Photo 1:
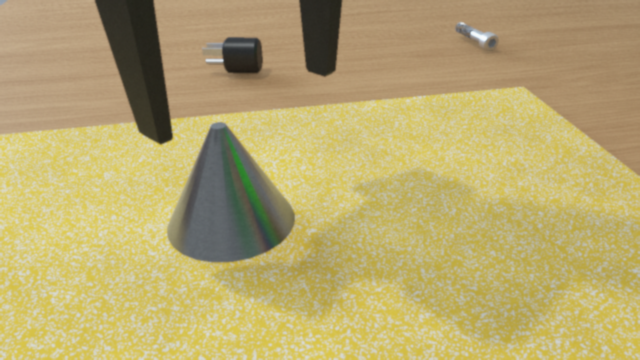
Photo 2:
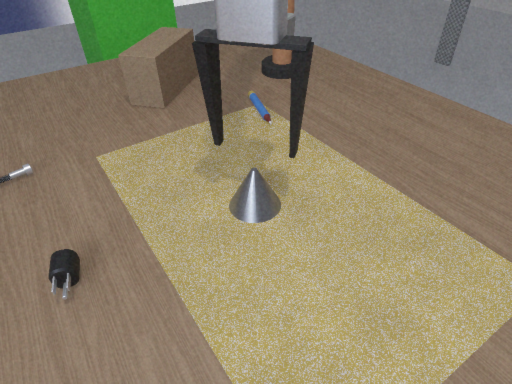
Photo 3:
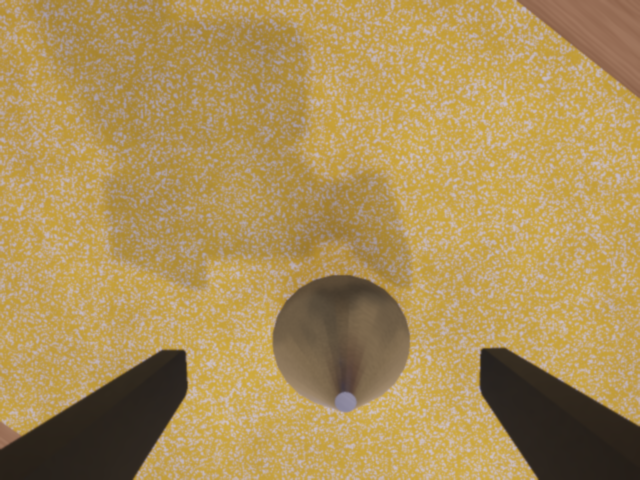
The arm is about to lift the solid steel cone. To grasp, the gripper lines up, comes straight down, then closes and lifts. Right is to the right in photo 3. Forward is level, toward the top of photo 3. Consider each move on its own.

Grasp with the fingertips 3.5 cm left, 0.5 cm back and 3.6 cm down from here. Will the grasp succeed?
No.

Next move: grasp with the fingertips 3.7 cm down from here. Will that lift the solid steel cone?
No.

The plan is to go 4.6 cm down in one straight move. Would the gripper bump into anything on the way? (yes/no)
no
